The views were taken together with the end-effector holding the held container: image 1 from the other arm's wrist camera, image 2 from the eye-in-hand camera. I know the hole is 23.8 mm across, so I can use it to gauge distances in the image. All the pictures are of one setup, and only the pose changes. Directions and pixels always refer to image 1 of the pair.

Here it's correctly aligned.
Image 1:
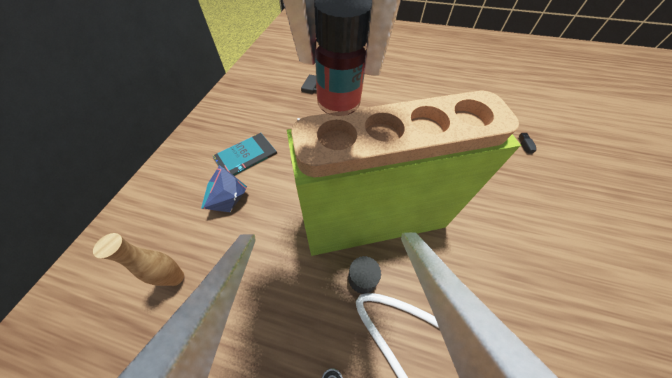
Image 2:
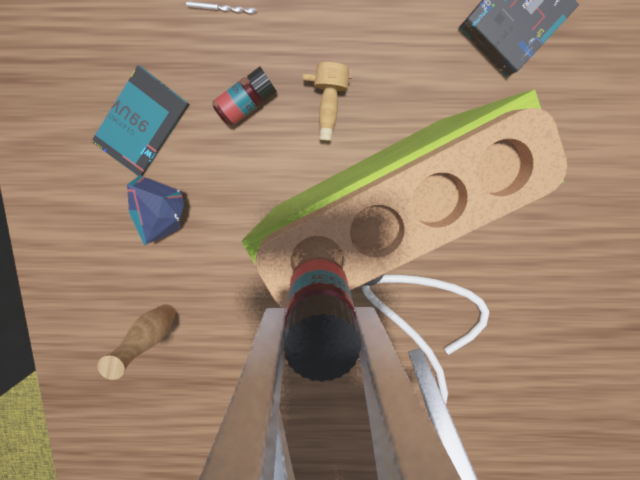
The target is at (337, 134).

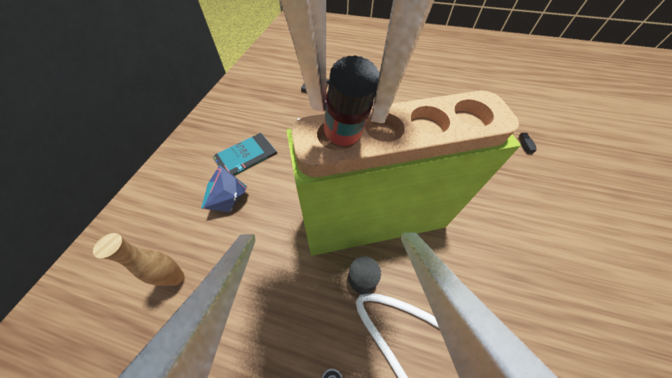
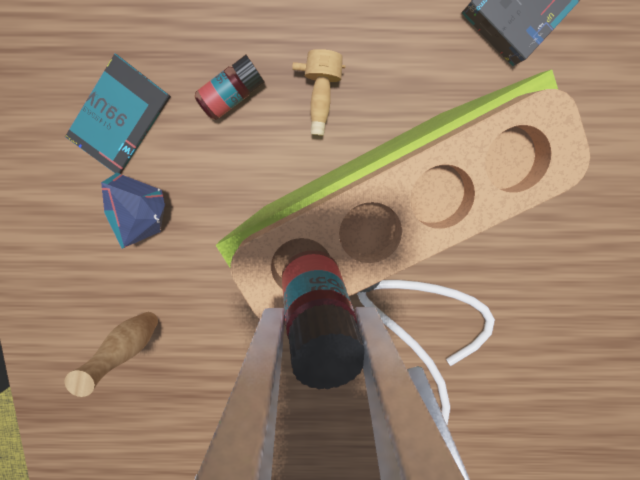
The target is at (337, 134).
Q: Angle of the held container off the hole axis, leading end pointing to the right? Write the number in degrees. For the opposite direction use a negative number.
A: -4.3
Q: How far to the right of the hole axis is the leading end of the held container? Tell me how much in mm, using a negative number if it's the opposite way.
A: +2.9
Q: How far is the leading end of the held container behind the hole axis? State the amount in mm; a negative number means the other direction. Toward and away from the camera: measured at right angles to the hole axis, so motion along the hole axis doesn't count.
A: -1.4
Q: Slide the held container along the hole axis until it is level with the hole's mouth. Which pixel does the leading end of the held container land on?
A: (342, 136)
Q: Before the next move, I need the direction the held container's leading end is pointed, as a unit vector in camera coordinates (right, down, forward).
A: [-0.06, 0.29, 0.96]

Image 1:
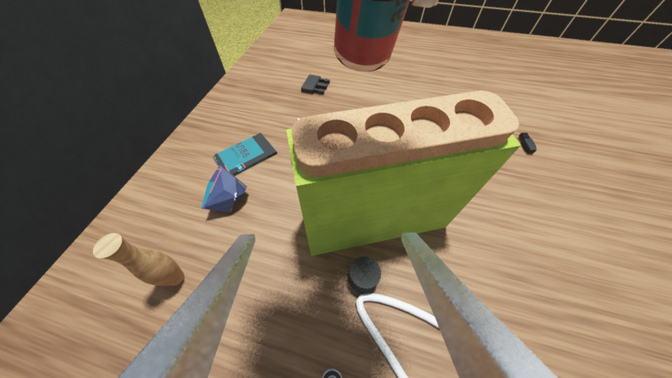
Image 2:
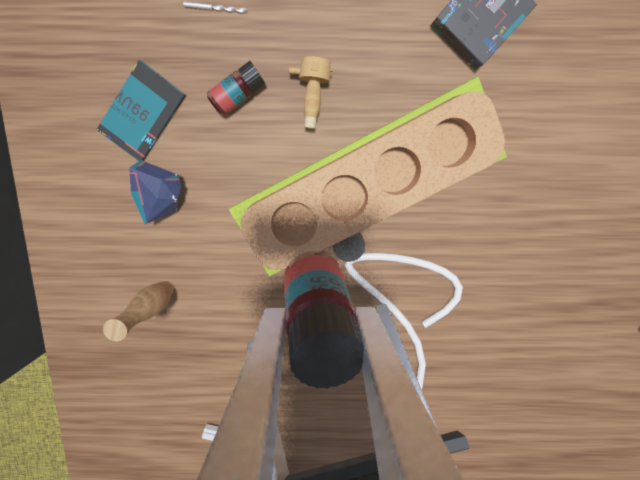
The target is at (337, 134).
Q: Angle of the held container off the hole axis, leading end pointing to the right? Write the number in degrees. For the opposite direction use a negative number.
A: -3.3
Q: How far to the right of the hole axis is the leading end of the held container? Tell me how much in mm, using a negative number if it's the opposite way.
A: +8.2
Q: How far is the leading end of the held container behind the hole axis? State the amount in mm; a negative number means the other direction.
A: -7.4
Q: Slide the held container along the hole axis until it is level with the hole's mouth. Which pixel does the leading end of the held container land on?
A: (350, 145)
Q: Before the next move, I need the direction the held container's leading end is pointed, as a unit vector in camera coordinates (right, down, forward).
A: [-0.04, 0.33, 0.94]

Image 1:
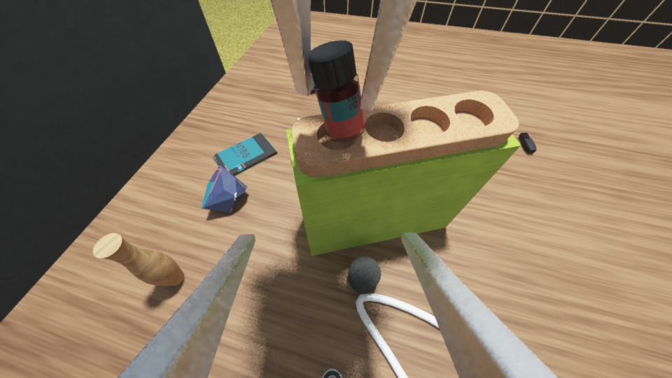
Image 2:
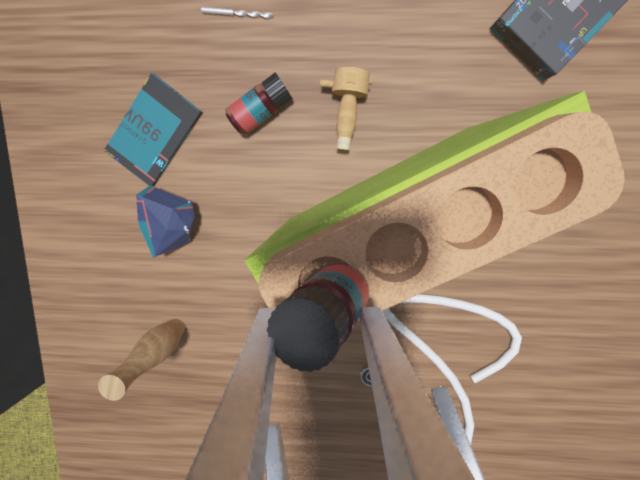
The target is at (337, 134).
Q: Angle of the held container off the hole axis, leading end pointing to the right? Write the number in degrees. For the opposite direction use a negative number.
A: +14.0
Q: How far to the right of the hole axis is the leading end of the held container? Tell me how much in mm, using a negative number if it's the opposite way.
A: +5.4
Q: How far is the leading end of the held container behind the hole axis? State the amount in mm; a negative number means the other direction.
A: -1.3
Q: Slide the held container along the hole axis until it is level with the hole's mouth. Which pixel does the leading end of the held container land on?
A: (346, 136)
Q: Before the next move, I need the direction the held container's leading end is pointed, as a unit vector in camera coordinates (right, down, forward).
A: [0.22, 0.63, 0.74]
